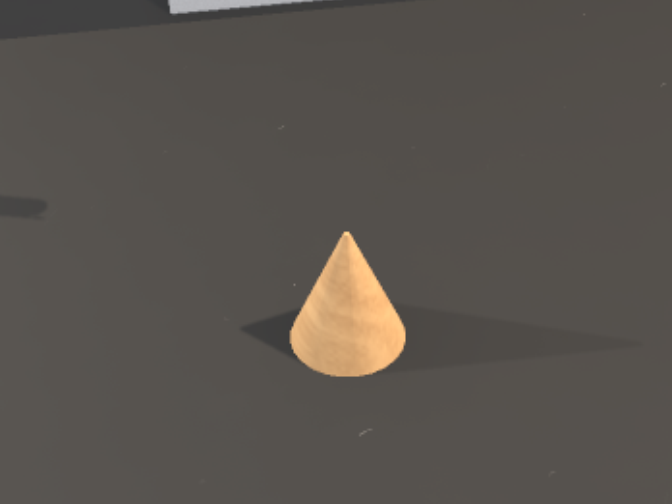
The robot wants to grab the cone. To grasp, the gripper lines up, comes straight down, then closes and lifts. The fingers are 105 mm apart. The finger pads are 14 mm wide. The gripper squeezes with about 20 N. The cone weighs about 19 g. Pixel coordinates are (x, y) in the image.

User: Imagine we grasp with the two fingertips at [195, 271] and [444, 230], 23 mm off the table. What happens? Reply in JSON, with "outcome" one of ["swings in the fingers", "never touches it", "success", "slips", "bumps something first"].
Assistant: {"outcome": "never touches it"}
